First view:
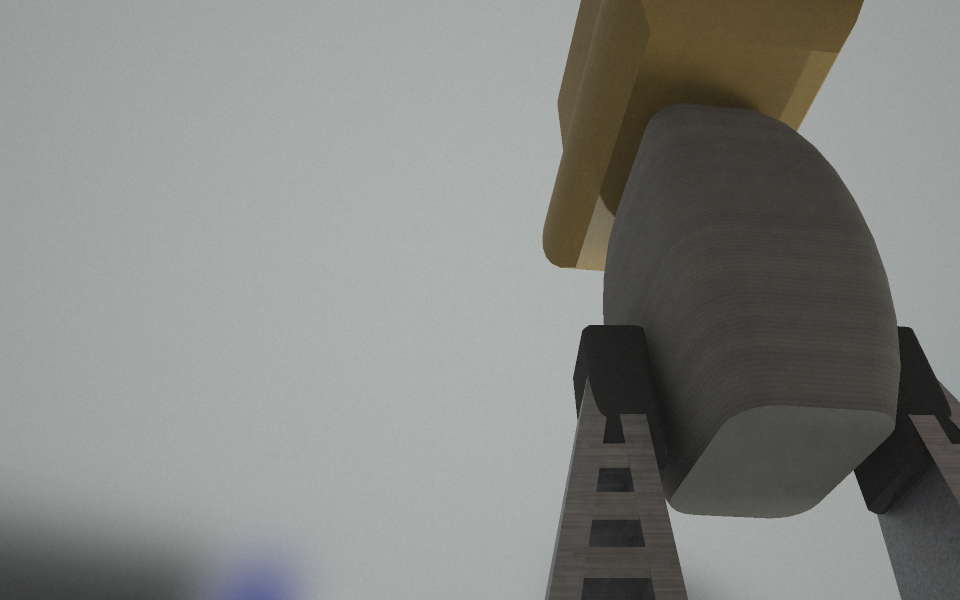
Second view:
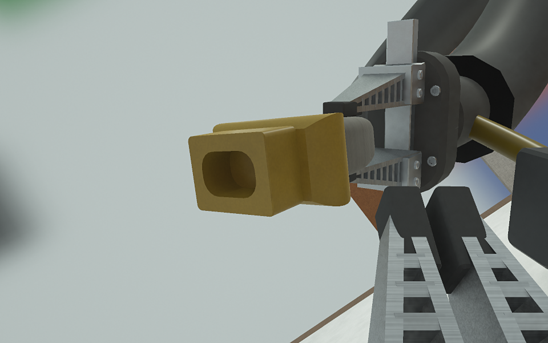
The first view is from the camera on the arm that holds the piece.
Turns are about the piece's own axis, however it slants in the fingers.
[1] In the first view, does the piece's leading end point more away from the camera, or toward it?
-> away

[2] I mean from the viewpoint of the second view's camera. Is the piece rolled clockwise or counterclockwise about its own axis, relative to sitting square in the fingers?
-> counterclockwise

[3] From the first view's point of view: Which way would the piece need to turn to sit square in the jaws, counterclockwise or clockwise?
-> counterclockwise

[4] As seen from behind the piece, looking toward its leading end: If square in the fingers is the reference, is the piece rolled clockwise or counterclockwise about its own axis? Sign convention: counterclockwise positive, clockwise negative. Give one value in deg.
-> -6

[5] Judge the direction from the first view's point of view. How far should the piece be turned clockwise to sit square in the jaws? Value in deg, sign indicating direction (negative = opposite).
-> -6
